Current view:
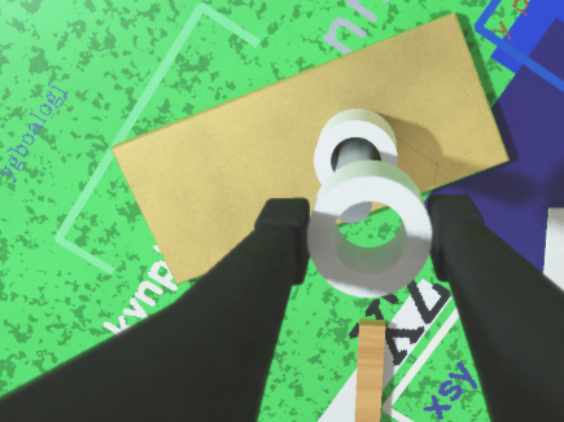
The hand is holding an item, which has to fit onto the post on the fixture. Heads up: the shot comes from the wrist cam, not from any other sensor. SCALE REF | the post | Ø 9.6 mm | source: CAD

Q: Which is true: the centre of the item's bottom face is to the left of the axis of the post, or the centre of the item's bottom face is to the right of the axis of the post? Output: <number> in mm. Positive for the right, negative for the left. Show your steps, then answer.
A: Leading end at (369, 214), post at (351, 202)
Gap along the axis ≈ 17.2 mm
Pushed straight on, it lands at (370, 190)
Its miss has a component of 18.0 px to the right
Scale that way ≈ 4.44 px/mm
Offset = 18.0 / 4.44 = 4.1 mm
Final answer: 4.1
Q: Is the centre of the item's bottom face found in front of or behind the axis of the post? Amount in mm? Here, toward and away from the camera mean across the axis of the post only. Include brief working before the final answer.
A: Leading end at (369, 214), post at (351, 202)
Gap along the axis ≈ 17.2 mm
Pushed straight on, it lands at (370, 190)
Its miss has a component of 13.9 px toward the viewer
Scale that way ≈ 4.24 px/mm
Offset = 13.9 / 4.24 = 3.3 mm
Final answer: 3.3 mm in front
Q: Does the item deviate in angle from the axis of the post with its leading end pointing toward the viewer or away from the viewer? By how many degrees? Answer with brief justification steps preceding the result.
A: If it were straight, the item would be seen about 18° from end-on
It's seen about 14° from end-on
Its tail end leans 18 - 14 = 4° toward the viewer, so its leading end points away from the viewer
Final answer: 4° away
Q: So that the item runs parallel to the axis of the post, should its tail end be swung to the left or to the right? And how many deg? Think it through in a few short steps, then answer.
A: Leading end at (369, 214)
10 mm back along its center line: (369, 227)
If it were straight, that would be at (368, 231)
The difference has a component of 0.6 px to the right
At about 5.22 px/mm, that's 0.6 / 5.22 = 0.1 mm
Its tail end leans asin(0.1 / 10) = 1° that way, so its leading end points to the left
Final answer: 1° left
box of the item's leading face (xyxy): [313, 159, 424, 268]
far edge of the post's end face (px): (349, 223)
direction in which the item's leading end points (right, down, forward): [-0.02, -0.15, 0.99]
